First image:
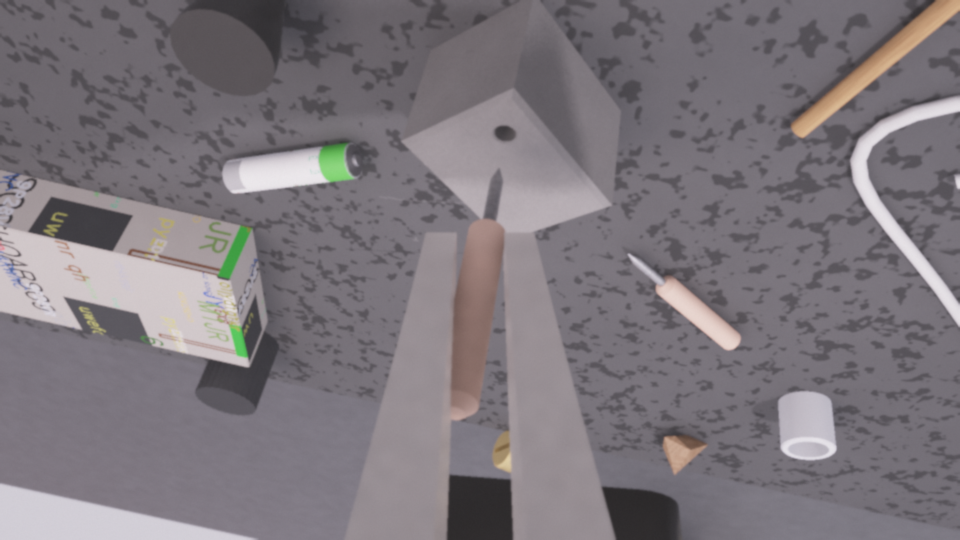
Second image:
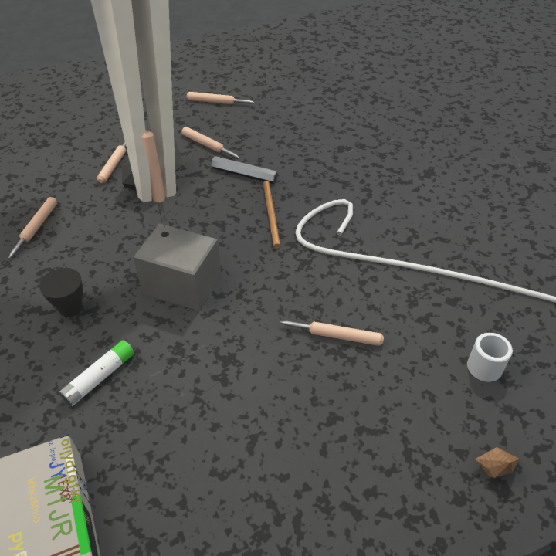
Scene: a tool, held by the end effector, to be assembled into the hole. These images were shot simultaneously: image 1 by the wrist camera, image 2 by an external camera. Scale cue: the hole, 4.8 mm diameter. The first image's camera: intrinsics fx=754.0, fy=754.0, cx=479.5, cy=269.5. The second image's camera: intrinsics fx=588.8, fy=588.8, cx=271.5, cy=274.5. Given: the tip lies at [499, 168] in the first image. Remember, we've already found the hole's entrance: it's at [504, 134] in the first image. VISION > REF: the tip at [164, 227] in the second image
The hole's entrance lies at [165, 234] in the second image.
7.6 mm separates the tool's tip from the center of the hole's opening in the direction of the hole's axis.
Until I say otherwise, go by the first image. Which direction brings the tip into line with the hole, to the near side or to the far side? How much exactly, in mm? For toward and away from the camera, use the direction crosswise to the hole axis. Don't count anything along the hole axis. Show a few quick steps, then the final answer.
The first image: tip at [499, 168], hole at [504, 134]
The second image: tip at [164, 227], hole at [165, 234]
Let g be the gap along the axis, d the offset away from the first image's camera, and s the offset to the right in the first image
s ≈ 0.3 mm
In the first image it looks 7.2 mm out along the axis: 0.7 g + 0.71 d = 7.2
In the second image it looks 4.0 mm out along the axis: 0.74 g - 0.66 d + 0.11 s = 4.0
Solving: g = 7.7 mm, d = 2.6 mm
Answer: near side, 2.6 mm
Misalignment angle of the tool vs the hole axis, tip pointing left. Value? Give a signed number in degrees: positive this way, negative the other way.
1
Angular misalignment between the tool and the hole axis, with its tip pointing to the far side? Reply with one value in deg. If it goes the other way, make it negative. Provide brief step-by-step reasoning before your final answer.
If it were straight, the tool would be seen about 47° from end-on
It's seen about 39° from end-on
Its rear end leans 47 - 39 = 8° to the near side, so its tip points to the far side
Answer: 8
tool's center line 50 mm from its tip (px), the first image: [464, 355]
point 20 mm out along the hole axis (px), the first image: [489, 204]
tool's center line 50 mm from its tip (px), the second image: [149, 151]
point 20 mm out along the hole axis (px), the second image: [160, 209]
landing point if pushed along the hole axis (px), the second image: [166, 236]
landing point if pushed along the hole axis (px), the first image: [504, 143]
